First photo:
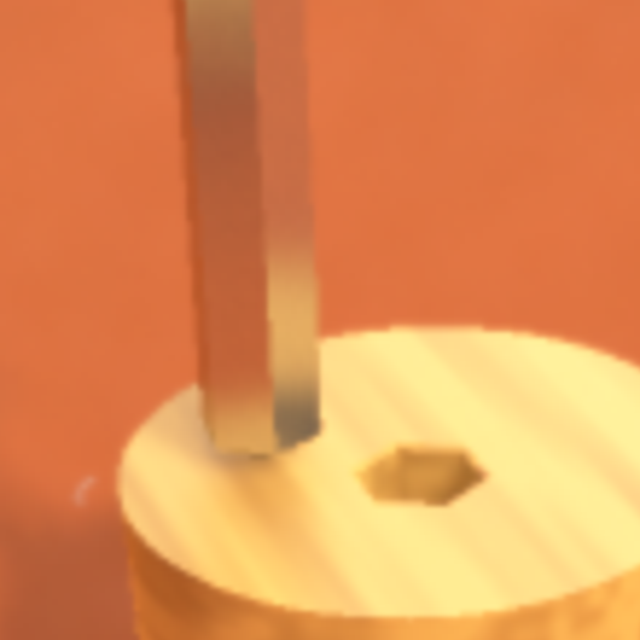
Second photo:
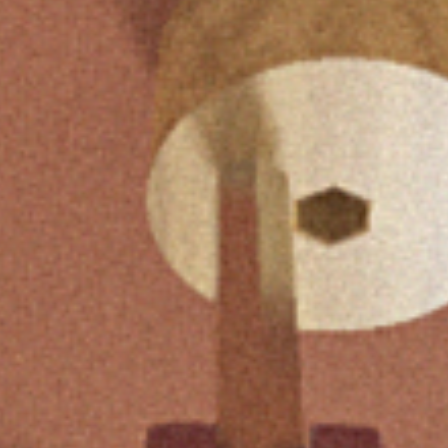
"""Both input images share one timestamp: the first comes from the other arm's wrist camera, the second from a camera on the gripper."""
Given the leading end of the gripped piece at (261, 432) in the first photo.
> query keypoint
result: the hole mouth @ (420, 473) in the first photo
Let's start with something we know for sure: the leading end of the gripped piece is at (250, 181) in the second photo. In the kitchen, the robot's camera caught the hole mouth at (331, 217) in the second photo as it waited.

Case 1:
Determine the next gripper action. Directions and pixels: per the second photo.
Roll the gripped piece 6° counterclockwise, as seen from its rear end. Shift the gripped piece 9 mm right and 8 mm to the far side. Then guide it straight in.
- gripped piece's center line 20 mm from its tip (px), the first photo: (247, 174)
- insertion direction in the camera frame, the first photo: [-0.01, 0.78, 0.62]
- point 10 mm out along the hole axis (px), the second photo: (334, 281)
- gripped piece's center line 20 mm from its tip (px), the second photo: (255, 321)
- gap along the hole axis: 2 mm
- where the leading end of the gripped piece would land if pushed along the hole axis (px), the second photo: (250, 170)
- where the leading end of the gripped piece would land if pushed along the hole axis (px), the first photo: (264, 455)
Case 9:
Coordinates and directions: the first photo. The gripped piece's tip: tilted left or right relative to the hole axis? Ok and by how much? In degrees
2° left
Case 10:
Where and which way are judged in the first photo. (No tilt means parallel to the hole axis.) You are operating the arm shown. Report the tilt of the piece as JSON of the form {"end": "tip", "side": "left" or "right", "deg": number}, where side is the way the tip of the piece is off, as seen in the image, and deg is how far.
{"end": "tip", "side": "left", "deg": 2}
